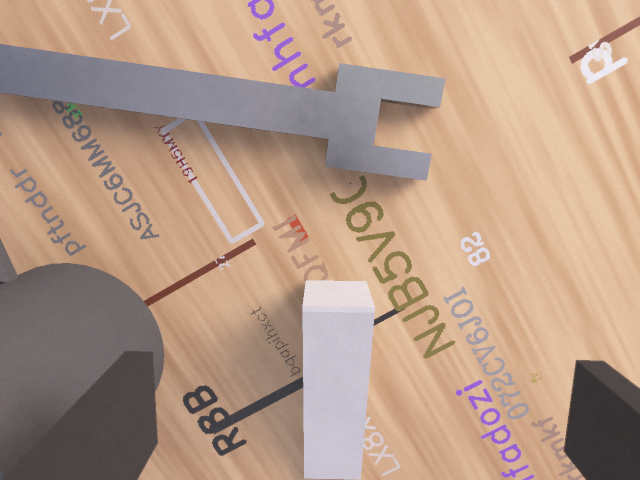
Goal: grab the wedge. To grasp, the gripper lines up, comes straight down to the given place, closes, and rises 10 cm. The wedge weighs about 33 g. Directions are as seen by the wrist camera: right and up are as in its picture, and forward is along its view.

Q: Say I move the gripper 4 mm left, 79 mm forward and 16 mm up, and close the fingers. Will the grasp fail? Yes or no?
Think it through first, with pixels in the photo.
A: Open fingertips: (215, 290) and (451, 295)
Their height above the table: 2 mm
Way in: clear.
The fingers overlap it by 29 mm from their tips.
Width at the pads: 24 mm
Once gripped, the pads press on it head-on.
Weight: about 33 g
Center of mass: (335, 366), 27 mm horizontally from the middle of where it's gripped
The pads can hold that.
Answer: No
